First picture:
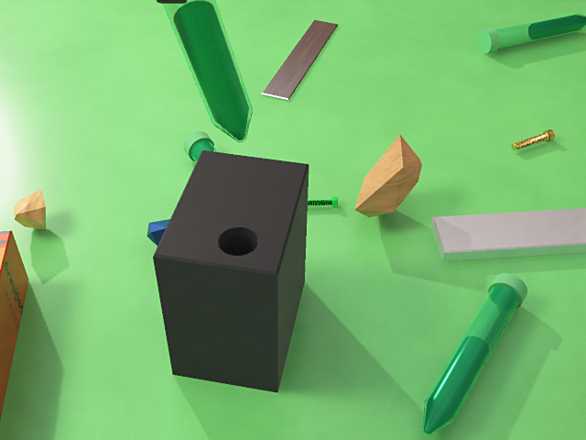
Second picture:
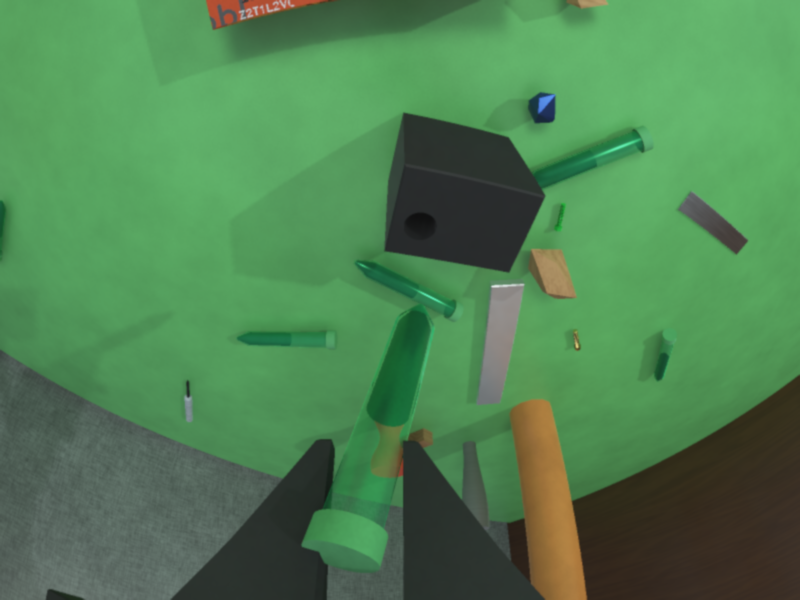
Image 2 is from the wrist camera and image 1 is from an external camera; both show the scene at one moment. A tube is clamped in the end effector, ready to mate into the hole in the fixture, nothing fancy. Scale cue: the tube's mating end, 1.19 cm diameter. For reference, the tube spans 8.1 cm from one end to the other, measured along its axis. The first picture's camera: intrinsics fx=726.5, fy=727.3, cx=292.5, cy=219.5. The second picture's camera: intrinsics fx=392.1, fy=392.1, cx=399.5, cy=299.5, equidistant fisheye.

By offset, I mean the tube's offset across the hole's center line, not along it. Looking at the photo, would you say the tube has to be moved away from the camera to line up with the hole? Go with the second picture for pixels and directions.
No
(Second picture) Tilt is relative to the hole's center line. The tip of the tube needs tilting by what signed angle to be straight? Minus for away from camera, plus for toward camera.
+13°
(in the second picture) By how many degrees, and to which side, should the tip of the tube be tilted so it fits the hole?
11° to the left
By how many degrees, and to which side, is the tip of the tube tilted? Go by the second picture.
11° to the right
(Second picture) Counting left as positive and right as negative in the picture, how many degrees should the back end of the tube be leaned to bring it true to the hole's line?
-11°
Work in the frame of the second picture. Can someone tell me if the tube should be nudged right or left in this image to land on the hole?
It should be nudged right.
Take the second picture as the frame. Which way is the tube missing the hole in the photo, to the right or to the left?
It's missing it to the left.
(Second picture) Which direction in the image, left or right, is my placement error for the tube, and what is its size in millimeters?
Left, 2 mm
